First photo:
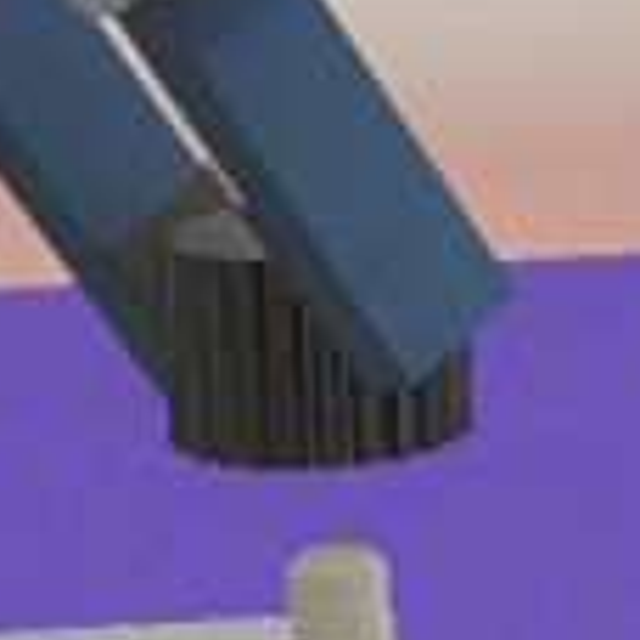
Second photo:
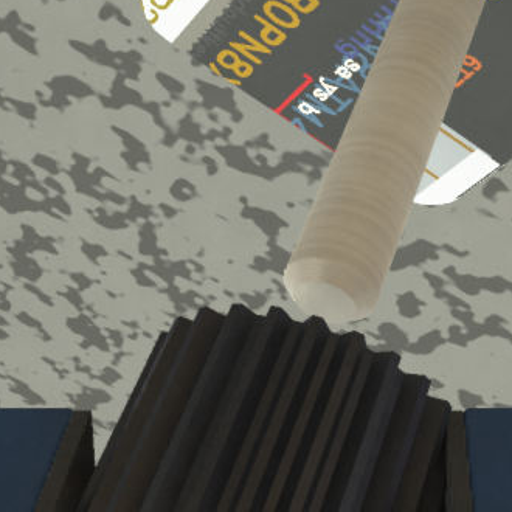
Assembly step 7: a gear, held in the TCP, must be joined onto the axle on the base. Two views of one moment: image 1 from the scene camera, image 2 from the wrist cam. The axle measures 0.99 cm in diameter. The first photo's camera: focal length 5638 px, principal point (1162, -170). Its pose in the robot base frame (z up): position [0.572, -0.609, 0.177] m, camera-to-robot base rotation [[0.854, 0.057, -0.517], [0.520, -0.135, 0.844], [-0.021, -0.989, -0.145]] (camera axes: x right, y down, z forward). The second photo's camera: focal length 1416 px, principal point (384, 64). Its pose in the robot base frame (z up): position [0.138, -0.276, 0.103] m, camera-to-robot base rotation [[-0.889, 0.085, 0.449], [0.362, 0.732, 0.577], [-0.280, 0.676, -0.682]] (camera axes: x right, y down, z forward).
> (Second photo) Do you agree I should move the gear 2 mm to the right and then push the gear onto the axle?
No. That move goes the wrong way. Move the gear 2 mm to the left. Then guide it straight on.
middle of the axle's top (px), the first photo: (337, 552)
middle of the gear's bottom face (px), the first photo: (321, 433)
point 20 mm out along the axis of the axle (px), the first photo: (328, 358)
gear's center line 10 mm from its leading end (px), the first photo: (317, 336)
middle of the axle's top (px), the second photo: (324, 302)
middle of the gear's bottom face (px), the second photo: (305, 406)
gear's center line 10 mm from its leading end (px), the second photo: (270, 500)
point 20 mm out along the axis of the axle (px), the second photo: (256, 477)
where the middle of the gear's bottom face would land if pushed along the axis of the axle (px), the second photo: (343, 306)
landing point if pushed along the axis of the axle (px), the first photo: (326, 548)

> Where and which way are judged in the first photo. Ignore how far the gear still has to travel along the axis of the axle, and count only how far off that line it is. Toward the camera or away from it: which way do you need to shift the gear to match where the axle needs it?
Toward
